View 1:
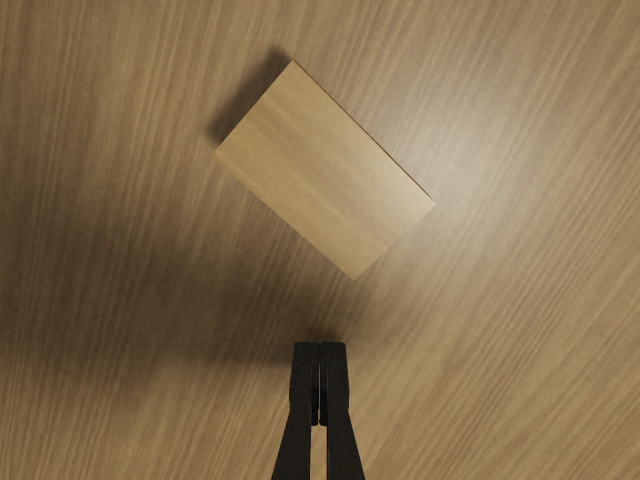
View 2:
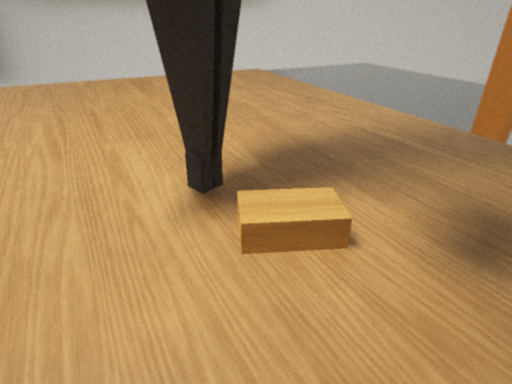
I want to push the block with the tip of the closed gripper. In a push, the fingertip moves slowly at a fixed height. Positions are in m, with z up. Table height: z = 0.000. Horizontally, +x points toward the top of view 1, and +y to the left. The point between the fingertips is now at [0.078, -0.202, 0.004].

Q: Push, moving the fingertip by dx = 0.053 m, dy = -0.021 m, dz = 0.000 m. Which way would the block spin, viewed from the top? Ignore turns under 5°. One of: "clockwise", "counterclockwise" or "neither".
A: counterclockwise

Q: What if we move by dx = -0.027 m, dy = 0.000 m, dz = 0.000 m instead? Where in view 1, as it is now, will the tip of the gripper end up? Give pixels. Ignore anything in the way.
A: [319, 416]
